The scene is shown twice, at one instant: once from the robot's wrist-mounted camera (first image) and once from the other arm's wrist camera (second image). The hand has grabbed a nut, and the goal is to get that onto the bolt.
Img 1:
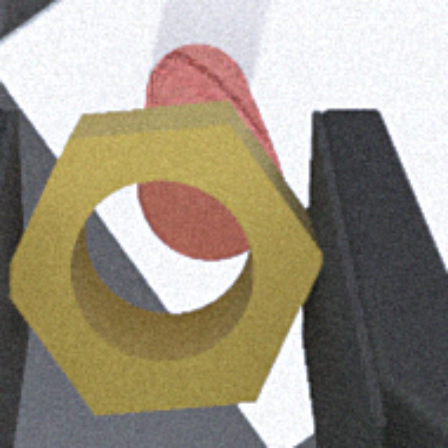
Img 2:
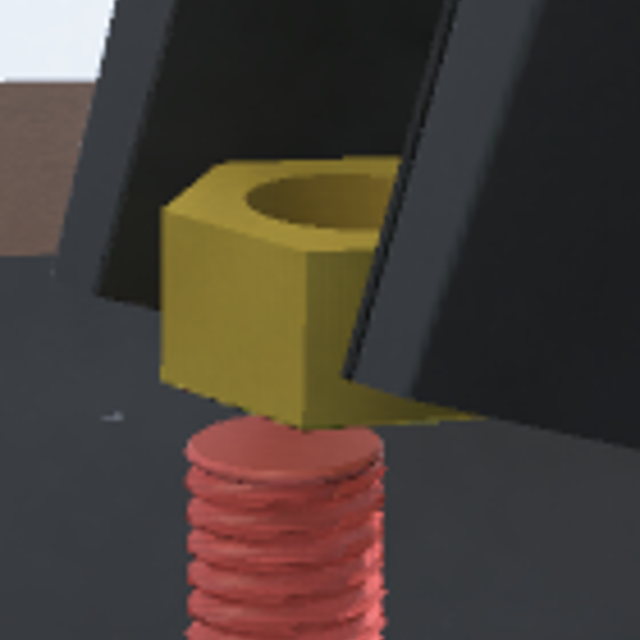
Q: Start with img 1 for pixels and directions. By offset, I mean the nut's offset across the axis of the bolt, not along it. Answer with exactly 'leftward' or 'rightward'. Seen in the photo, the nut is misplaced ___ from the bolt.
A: leftward

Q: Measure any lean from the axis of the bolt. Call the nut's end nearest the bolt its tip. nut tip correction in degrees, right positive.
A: -2

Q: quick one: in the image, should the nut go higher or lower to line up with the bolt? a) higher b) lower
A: a

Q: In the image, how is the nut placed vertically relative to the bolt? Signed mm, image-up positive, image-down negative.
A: -2.0 mm
